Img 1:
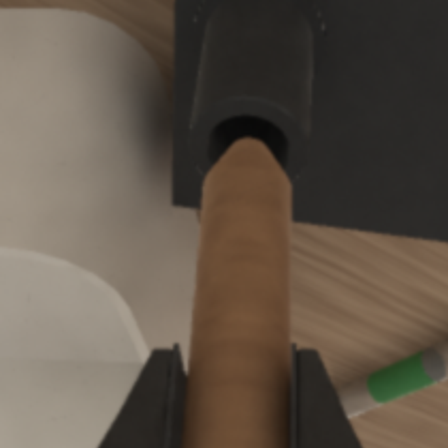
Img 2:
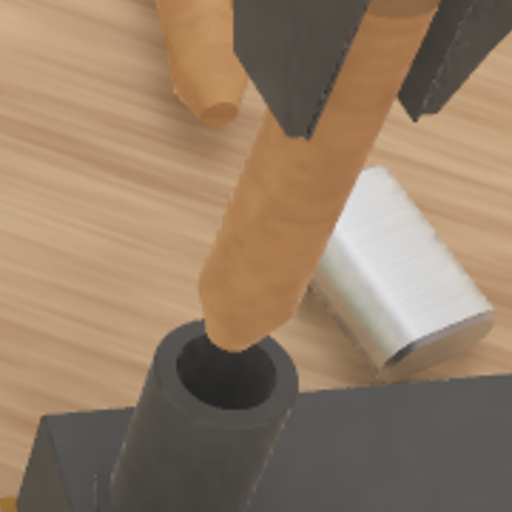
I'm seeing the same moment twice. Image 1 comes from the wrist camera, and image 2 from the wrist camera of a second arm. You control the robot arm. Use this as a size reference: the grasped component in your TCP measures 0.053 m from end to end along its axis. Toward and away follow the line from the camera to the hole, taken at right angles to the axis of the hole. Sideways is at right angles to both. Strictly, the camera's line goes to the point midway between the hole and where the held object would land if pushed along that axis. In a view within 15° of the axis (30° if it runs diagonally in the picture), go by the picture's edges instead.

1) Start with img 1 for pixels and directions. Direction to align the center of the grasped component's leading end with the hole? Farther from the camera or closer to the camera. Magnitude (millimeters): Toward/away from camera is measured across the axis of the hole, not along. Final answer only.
2.6 mm farther
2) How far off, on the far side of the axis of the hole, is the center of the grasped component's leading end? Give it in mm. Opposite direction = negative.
-2.6
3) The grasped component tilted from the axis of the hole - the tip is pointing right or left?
left
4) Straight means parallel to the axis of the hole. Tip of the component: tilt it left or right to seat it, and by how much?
Right by 2°
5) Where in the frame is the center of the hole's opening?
[248, 150]
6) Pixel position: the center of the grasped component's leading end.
[249, 155]
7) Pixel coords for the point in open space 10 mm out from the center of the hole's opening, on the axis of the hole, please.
[243, 198]
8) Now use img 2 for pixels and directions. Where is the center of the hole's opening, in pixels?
[226, 371]
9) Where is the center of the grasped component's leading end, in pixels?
[230, 333]
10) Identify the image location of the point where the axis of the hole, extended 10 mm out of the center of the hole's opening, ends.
[248, 316]
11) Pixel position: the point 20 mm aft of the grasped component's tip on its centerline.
[281, 215]
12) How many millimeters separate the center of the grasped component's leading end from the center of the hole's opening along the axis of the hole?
4.0 mm
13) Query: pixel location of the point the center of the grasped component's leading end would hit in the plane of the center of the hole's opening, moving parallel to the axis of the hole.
[221, 355]
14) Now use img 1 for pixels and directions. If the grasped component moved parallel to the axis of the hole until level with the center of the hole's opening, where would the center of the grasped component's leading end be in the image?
[250, 136]
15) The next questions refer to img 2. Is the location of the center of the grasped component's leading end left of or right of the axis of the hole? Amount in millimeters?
1.3 mm left
